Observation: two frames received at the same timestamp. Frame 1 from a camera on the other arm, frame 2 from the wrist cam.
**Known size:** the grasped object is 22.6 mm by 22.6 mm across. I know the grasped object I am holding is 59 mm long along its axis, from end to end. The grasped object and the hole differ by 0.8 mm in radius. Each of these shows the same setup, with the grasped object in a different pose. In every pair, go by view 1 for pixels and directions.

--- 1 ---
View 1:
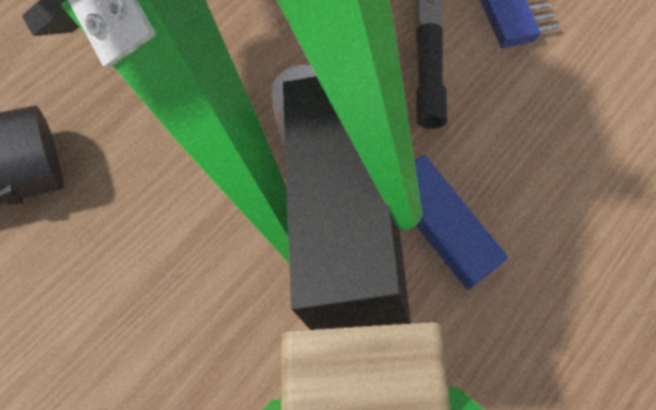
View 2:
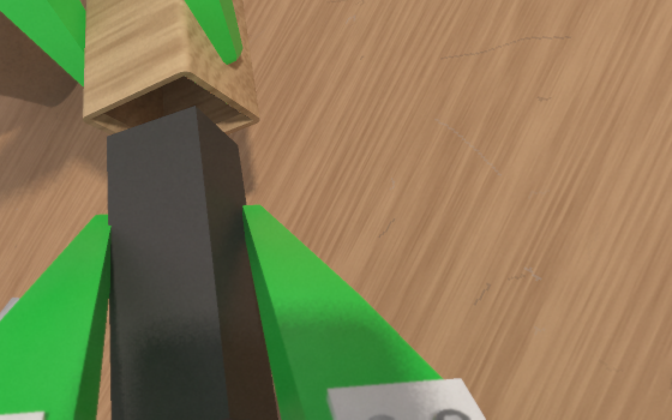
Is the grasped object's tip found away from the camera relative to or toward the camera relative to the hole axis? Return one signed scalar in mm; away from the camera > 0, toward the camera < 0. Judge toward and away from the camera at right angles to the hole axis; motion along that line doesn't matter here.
-1.9
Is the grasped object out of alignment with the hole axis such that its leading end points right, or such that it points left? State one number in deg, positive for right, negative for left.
2
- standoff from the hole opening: 6.6 mm

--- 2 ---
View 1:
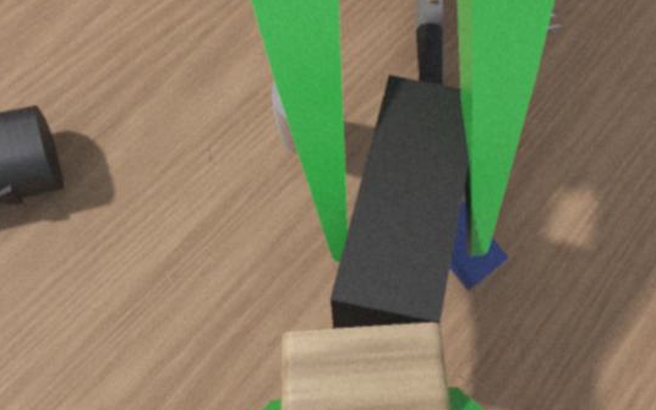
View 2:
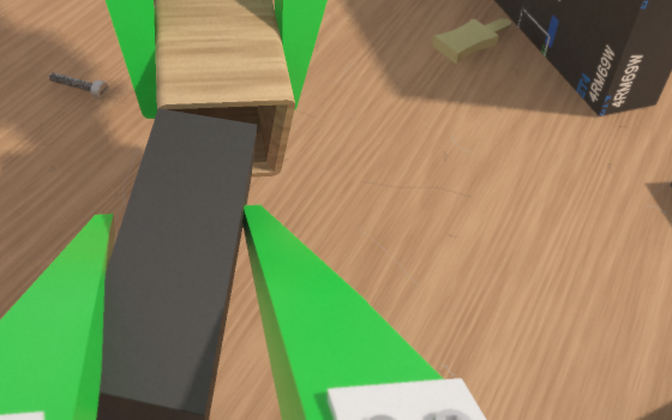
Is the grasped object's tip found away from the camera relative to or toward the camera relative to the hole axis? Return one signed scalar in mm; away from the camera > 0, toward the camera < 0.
-4.0
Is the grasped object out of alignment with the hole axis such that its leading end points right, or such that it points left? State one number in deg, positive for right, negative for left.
-16
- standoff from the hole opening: 3.2 mm

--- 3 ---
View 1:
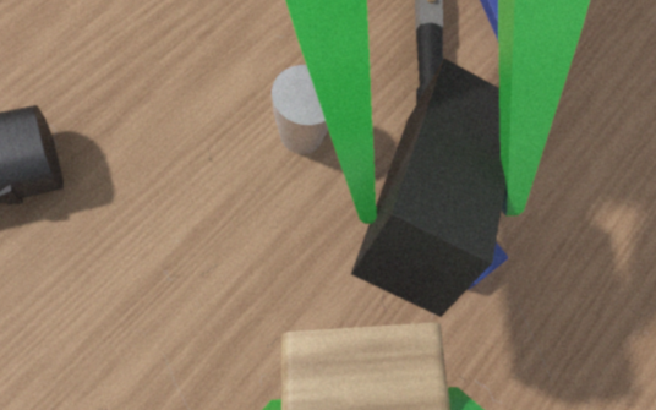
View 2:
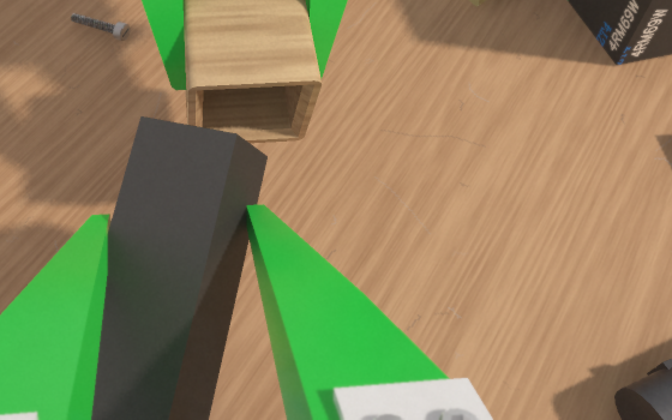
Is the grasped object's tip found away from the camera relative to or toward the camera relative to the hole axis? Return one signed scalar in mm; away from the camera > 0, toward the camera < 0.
-13.7
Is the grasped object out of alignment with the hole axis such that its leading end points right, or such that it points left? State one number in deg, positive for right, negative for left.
-17
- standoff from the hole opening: 12.3 mm

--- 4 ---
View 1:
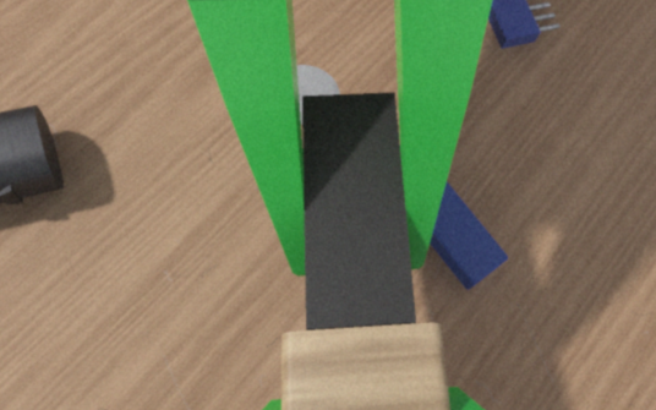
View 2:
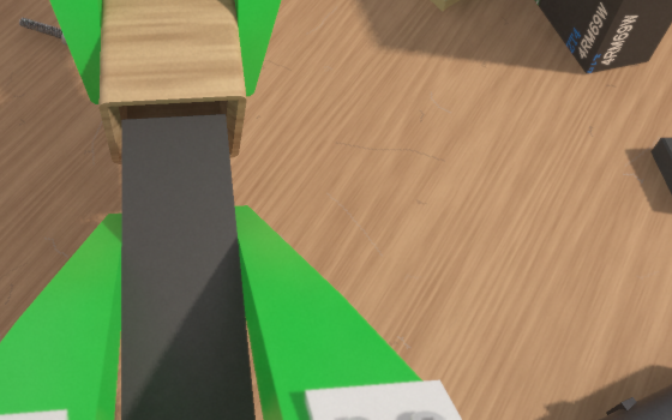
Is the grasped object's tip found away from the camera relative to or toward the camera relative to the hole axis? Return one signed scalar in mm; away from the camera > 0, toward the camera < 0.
0.0
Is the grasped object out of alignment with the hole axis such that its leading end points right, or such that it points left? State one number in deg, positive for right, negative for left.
0
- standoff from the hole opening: 1.7 mm

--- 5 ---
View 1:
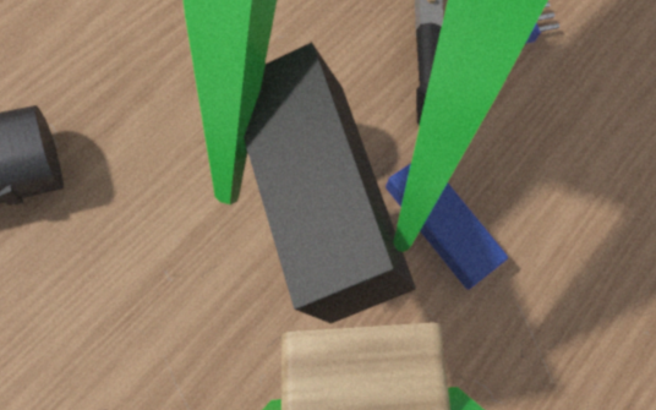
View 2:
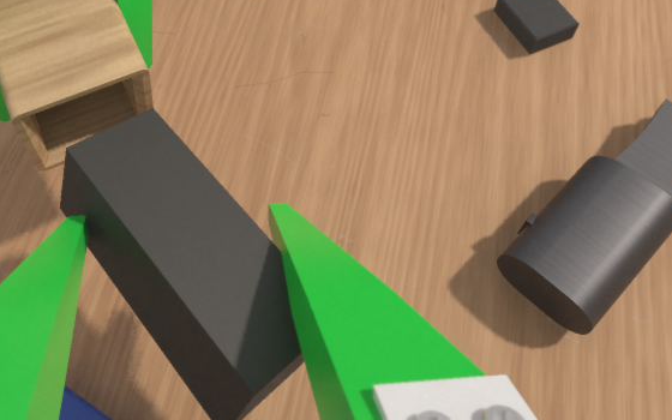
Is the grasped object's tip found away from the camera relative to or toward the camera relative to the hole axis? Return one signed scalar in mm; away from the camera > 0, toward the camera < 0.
-2.5
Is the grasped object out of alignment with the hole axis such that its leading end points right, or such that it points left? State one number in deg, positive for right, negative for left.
15
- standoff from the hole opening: 10.8 mm
